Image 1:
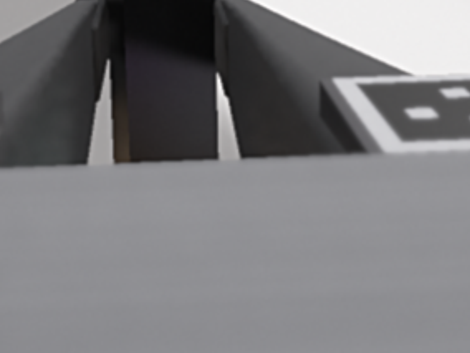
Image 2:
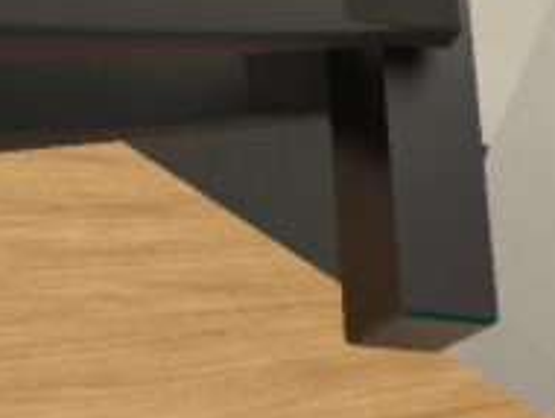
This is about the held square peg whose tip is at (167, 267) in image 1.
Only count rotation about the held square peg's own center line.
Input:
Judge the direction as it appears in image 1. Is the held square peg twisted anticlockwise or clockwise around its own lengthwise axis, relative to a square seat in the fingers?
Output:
anticlockwise
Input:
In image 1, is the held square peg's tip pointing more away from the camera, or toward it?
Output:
away
